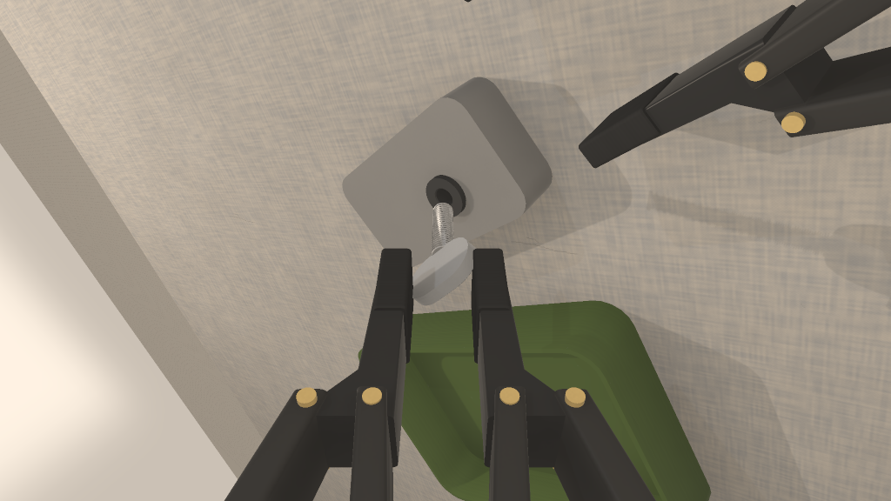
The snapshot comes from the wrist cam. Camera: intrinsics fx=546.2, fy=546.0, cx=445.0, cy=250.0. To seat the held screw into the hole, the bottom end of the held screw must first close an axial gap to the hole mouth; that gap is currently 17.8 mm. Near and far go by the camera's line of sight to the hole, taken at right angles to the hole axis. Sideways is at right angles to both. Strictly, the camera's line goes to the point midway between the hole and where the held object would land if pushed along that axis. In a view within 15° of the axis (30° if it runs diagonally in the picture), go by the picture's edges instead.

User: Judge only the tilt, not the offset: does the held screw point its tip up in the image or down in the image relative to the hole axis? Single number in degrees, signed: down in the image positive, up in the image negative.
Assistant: -24

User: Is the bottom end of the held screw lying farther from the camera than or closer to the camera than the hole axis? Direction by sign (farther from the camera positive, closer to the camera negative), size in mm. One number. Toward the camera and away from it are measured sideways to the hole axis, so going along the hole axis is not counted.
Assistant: -14.5

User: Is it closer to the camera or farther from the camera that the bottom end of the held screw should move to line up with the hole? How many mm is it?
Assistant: farther, 14.5 mm

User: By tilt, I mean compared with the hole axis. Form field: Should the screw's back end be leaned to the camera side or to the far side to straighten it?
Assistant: The back end should be leaned 26° to the far side.

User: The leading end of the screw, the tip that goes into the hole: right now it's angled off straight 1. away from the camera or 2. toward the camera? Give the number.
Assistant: 1

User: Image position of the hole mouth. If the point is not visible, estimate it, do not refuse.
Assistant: (443, 198)

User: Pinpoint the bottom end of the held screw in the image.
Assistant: (443, 210)

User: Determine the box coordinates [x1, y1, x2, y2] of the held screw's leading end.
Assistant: [433, 202, 452, 219]

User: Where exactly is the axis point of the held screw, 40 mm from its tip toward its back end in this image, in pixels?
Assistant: (442, 277)

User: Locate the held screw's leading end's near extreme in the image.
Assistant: (448, 203)

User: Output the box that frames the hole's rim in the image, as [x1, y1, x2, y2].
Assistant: [435, 189, 451, 206]

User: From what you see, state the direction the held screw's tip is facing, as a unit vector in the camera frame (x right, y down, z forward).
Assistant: [0.00, -0.60, 0.80]

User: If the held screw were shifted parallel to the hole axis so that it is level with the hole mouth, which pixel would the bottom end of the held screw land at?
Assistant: (468, 189)
